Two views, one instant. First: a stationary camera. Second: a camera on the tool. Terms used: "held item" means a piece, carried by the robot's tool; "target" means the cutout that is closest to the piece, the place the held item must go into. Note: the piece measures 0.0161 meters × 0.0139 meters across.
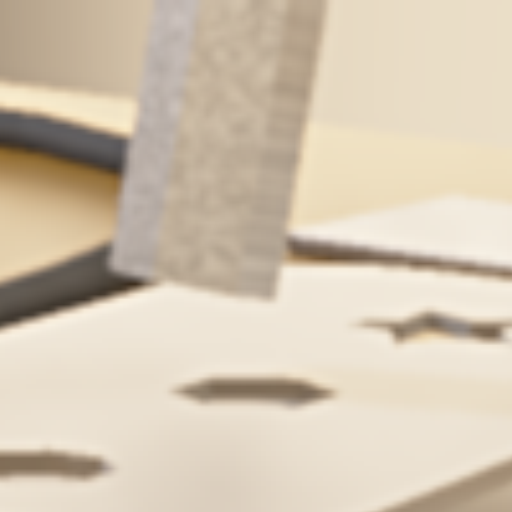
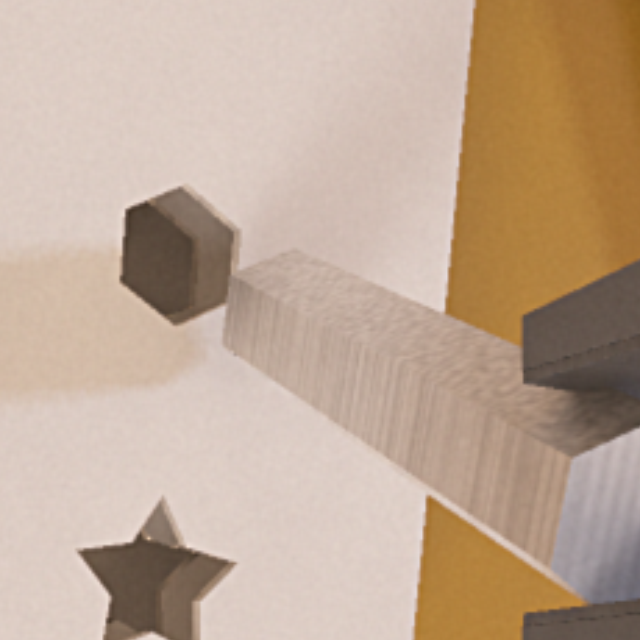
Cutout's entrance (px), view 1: (254, 392)
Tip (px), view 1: (193, 285)
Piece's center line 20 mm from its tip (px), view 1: (229, 75)
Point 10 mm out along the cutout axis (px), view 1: (253, 286)
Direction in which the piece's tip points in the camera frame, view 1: [-0.21, 0.95, 0.23]
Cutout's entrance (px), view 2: (181, 255)
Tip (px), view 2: (283, 318)
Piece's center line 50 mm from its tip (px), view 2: (431, 401)
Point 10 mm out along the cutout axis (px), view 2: (211, 249)
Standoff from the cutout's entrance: 8.1 mm
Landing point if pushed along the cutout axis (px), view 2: (257, 320)
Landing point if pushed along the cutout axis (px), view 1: (194, 369)

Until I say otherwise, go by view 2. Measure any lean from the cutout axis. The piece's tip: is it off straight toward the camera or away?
Away, by 8°.

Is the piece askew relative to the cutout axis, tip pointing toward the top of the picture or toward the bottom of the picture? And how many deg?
Up, 10°

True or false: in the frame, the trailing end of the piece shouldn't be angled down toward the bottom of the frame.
True

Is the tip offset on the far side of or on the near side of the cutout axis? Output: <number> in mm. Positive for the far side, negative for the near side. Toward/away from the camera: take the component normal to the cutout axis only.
8.1

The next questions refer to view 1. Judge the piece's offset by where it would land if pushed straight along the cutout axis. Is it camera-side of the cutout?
No.

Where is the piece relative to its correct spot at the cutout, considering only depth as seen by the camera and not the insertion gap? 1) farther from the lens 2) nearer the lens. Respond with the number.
1

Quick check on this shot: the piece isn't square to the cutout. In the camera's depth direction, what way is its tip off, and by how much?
Toward the camera, 7°

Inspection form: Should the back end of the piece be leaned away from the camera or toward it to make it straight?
The back end should be leaned 7° toward the camera.
